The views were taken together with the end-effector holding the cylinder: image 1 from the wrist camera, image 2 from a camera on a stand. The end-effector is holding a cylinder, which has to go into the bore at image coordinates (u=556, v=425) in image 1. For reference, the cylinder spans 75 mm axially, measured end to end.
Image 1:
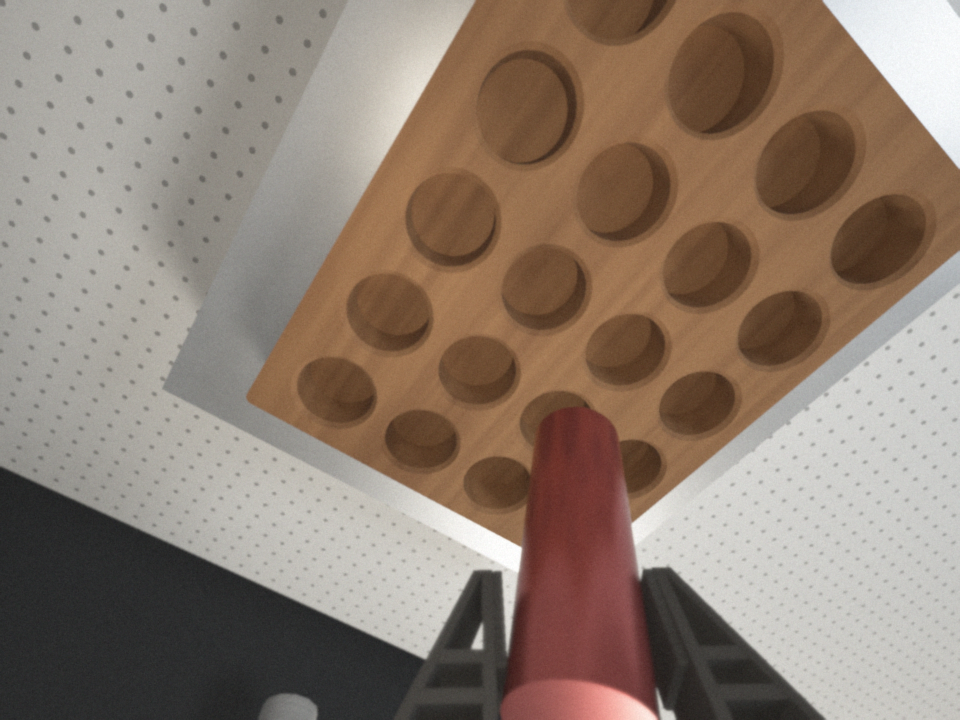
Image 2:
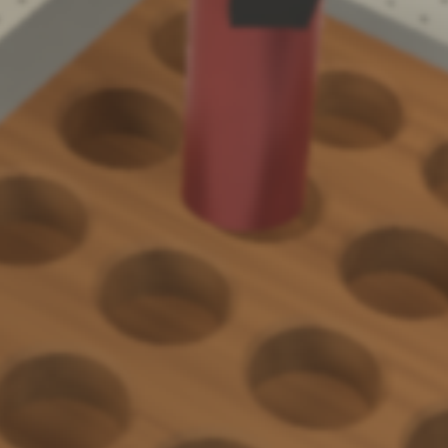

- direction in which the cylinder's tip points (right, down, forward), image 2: [-0.07, 0.81, 0.58]
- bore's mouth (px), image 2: (166, 290)

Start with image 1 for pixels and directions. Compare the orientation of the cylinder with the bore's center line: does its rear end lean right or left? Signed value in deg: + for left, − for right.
10.4
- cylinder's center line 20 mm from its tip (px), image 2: (249, 110)

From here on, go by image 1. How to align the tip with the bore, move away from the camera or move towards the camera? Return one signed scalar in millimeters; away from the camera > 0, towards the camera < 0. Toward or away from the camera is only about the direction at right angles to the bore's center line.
12.9
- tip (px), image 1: (576, 441)

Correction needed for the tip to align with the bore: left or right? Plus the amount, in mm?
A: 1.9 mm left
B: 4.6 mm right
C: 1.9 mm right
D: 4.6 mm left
D
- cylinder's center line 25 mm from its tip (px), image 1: (576, 500)
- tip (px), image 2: (242, 195)
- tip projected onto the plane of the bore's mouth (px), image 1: (560, 393)
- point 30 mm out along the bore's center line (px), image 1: (571, 478)
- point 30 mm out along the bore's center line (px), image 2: (175, 189)
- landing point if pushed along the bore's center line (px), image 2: (231, 292)

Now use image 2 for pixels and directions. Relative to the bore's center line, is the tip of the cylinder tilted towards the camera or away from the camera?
towards

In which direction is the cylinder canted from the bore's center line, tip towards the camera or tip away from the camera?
towards
